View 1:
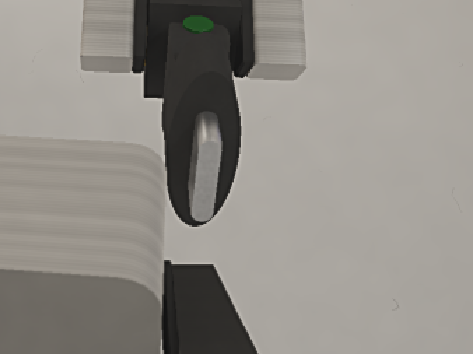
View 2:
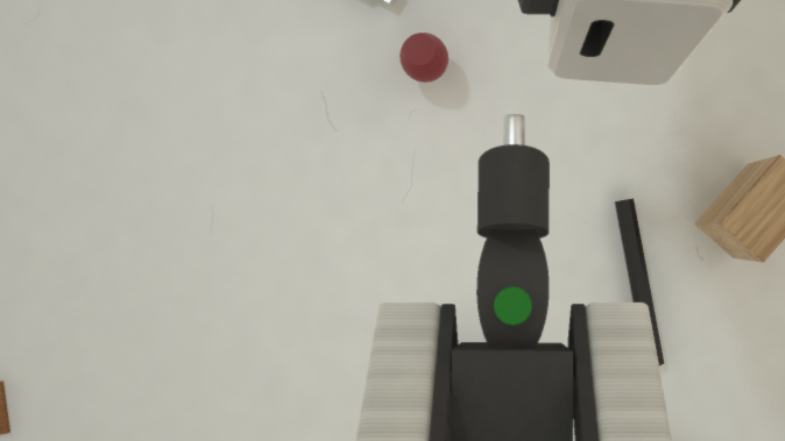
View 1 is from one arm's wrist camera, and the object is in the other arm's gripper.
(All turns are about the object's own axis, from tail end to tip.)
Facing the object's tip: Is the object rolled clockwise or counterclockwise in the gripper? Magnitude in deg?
0°
